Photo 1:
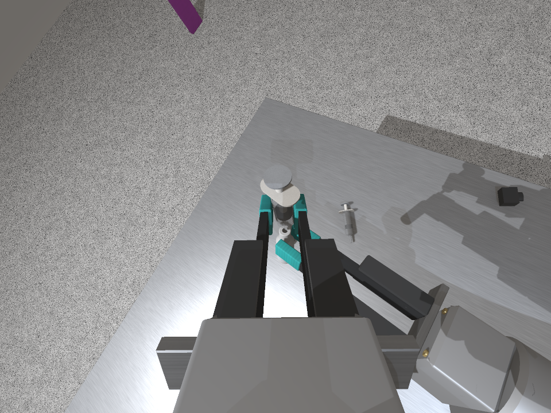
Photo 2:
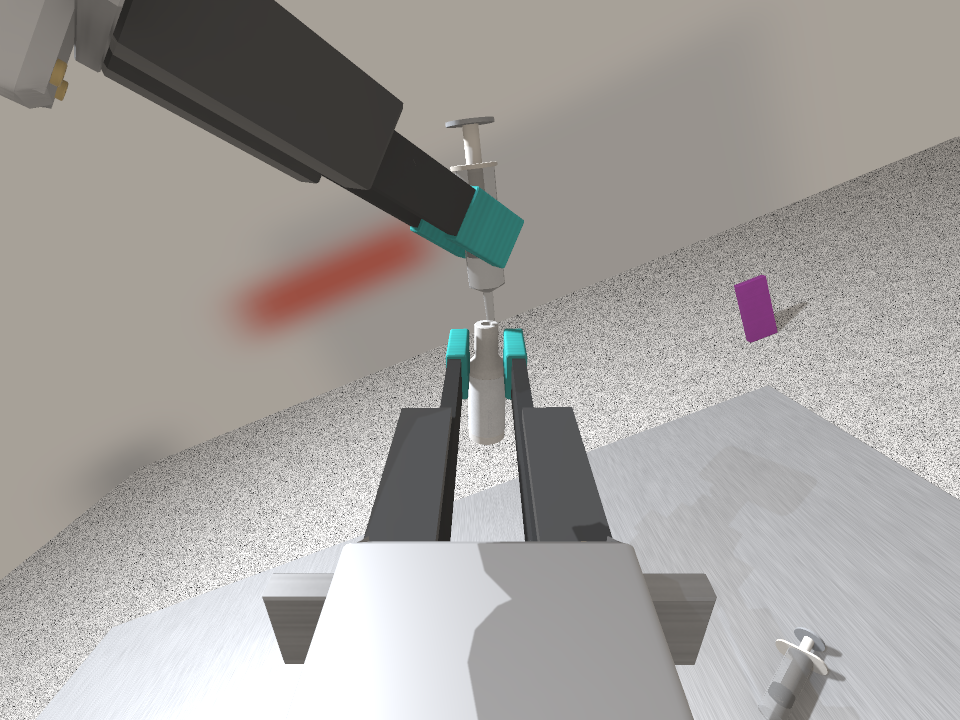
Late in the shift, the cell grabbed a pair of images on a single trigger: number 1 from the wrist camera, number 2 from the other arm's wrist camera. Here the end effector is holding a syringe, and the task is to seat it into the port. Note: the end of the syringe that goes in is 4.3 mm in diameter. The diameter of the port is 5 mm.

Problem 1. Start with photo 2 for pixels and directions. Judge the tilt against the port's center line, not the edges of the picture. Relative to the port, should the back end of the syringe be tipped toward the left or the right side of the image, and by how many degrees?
Toward the right side, 5.9 degrees

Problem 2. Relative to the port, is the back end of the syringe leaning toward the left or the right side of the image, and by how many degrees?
Toward the left side, 5.9 degrees

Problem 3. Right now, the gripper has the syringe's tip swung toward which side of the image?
Right

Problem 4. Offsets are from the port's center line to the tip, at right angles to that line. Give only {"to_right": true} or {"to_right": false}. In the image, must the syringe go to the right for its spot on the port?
{"to_right": false}

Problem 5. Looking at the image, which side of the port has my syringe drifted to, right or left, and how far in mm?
Right, 2 mm
